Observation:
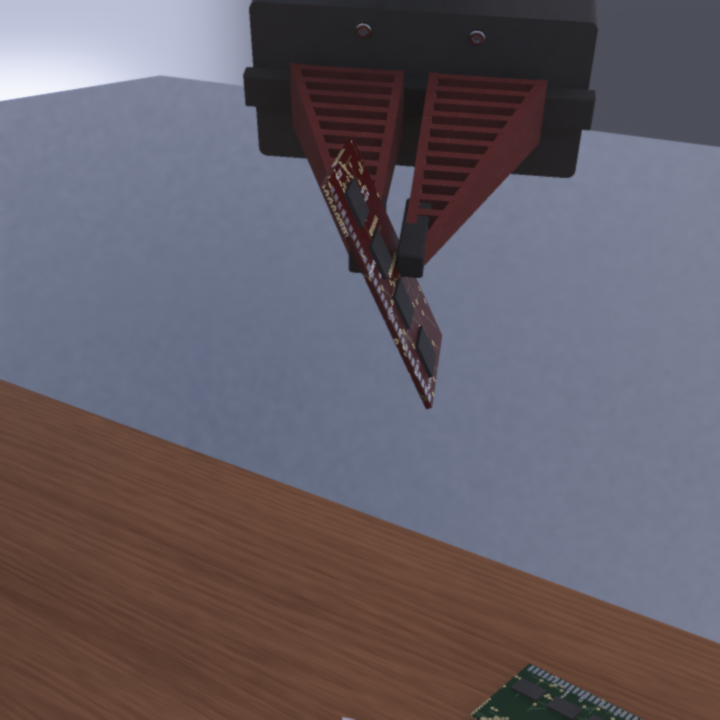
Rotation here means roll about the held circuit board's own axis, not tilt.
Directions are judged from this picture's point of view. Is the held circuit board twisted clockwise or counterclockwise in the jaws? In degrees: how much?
Counterclockwise, 27°
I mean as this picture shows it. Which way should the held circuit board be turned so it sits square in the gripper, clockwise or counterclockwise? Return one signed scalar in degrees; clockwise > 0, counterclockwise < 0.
27
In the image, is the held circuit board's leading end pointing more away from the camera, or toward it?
Toward
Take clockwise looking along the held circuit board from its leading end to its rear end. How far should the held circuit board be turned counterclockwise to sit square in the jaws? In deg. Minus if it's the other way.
-27
